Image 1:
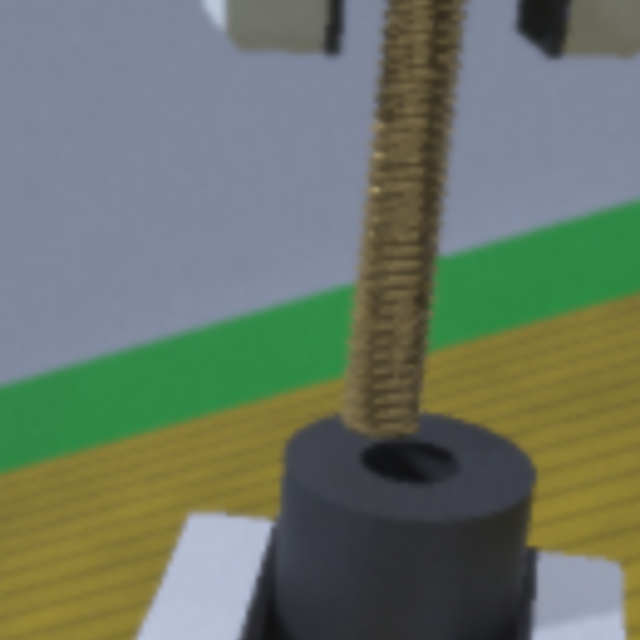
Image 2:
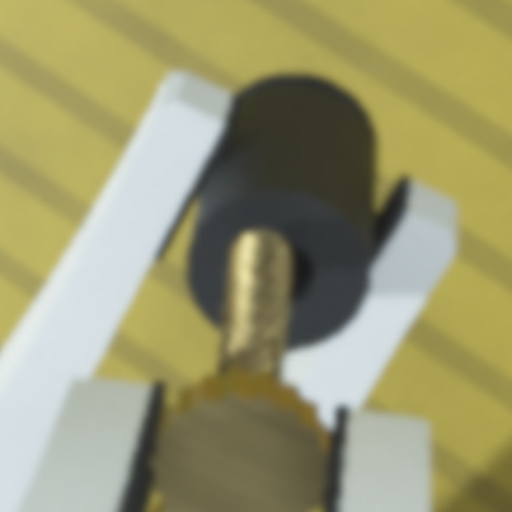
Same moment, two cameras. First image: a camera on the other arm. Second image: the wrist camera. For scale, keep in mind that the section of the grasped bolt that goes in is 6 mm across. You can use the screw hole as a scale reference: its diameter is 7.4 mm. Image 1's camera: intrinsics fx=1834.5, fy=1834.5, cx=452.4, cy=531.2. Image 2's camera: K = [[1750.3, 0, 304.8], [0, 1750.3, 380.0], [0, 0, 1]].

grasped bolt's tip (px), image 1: (380, 424)
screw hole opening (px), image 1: (410, 461)
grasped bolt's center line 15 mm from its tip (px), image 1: (401, 225)
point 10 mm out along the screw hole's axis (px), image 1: (423, 334)
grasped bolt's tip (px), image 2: (261, 257)
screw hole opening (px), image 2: (277, 273)
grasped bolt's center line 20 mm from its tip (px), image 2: (251, 361)
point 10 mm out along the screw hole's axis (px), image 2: (270, 327)
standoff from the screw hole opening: 1.8 mm
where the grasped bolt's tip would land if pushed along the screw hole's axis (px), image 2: (262, 247)
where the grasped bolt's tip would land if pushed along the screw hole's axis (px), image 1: (378, 446)

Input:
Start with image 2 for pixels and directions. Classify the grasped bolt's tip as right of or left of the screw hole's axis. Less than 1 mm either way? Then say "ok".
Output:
left

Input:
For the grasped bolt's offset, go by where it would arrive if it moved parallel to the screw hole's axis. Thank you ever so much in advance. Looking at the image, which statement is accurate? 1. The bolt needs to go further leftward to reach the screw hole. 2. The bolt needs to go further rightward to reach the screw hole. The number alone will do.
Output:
2

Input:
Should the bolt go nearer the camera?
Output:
No

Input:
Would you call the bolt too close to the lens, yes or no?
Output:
Yes

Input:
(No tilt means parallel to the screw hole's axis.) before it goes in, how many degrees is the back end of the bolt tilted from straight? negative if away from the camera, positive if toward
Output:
+3.2°

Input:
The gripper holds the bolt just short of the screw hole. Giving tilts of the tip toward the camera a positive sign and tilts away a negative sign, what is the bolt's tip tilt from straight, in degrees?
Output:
-3.2°

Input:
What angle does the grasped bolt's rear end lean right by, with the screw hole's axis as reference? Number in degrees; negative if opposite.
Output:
1.7
